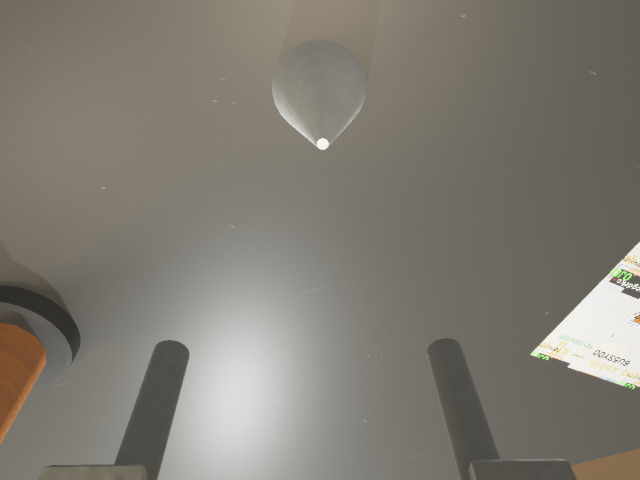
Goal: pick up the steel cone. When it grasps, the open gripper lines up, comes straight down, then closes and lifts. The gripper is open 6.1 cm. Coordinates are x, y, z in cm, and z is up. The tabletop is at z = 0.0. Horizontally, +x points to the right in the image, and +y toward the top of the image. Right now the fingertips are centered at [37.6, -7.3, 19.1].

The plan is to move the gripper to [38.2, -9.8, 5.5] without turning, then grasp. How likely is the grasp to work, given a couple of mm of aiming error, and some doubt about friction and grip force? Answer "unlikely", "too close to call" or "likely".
unlikely

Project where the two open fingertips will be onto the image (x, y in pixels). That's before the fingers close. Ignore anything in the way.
[261, 186] and [380, 186]

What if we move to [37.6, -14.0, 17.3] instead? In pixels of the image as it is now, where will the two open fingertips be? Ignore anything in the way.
[227, 442] and [394, 440]

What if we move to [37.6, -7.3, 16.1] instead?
[209, 277] and [407, 277]

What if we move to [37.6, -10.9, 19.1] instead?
[207, 435] and [411, 433]

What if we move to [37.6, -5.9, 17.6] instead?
[193, 270] and [421, 269]
